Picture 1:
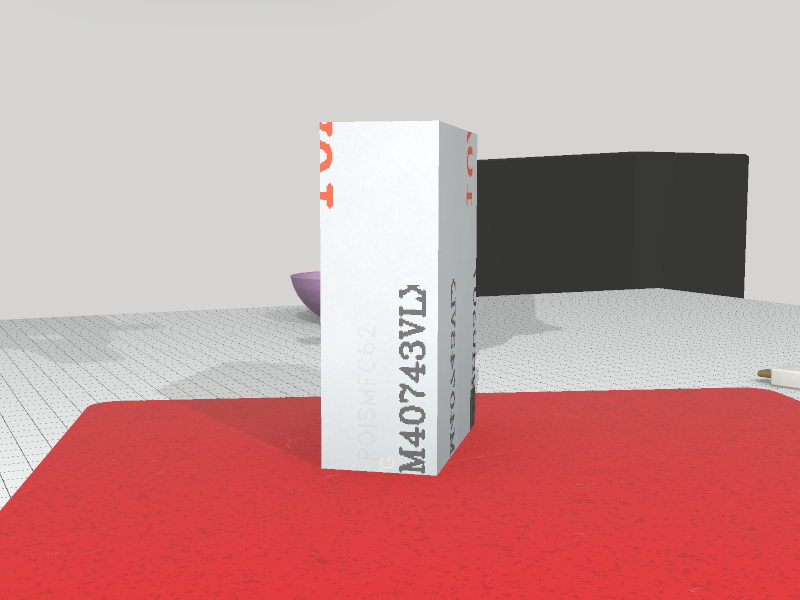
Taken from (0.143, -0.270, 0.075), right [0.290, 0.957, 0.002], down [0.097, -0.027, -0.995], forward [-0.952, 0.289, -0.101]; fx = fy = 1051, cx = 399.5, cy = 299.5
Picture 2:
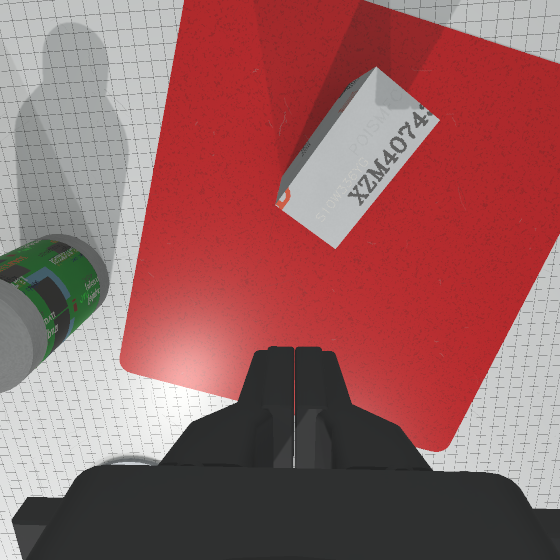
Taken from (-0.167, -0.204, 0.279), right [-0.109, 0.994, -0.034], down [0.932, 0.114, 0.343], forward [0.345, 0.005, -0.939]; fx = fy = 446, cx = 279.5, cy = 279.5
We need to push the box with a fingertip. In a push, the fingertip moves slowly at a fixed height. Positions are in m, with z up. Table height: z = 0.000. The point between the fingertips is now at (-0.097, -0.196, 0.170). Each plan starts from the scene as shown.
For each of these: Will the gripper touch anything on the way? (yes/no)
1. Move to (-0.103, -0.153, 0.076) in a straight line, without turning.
no
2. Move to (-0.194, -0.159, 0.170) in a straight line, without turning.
no
